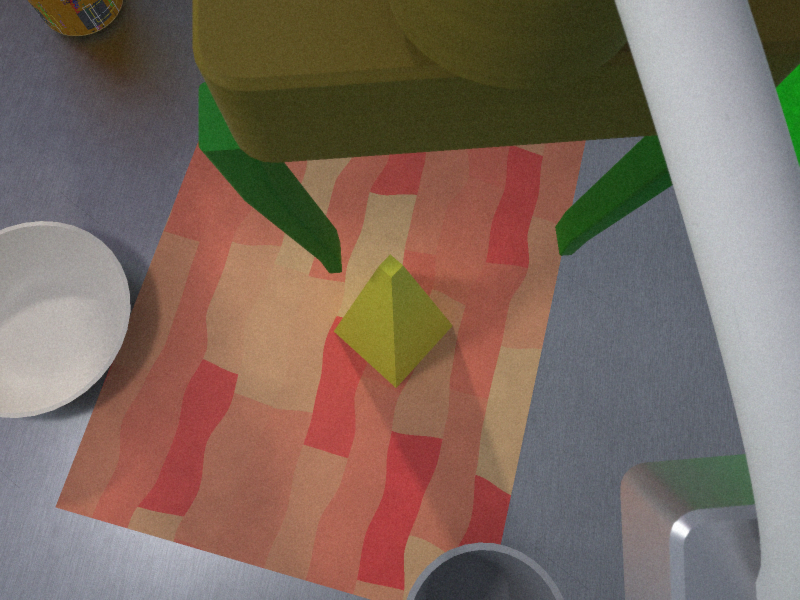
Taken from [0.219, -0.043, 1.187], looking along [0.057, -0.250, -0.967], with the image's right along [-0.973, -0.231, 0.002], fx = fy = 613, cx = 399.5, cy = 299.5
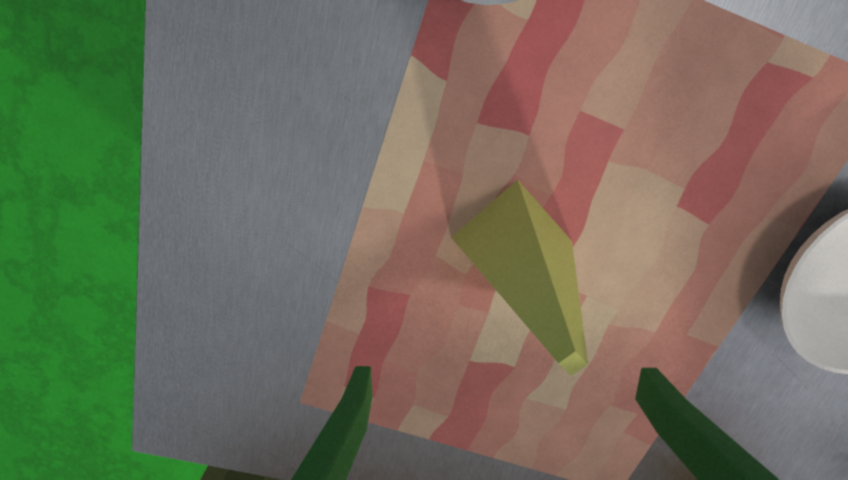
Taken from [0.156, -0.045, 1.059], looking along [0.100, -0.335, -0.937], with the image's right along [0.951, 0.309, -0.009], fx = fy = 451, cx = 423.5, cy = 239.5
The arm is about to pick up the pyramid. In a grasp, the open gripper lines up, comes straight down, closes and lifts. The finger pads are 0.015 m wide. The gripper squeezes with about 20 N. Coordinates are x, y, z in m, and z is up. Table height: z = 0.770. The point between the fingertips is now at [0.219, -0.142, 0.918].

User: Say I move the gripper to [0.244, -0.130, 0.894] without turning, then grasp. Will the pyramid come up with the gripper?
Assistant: Yes

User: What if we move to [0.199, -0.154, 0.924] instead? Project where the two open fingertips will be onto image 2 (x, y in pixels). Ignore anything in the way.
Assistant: [309, 406] and [581, 408]

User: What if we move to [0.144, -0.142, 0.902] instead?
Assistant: [195, 308] and [450, 309]

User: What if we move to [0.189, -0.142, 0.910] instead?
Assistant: [302, 350] and [561, 351]

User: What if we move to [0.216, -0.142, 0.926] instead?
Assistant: [361, 395] and [640, 397]

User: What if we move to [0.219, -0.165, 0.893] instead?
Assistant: [364, 387] and [588, 388]

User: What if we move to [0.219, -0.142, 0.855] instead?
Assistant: [386, 303] and [584, 304]

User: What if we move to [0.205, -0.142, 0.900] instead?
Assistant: [346, 347] and [591, 348]

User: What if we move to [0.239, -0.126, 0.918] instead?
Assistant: [436, 365] and [707, 366]
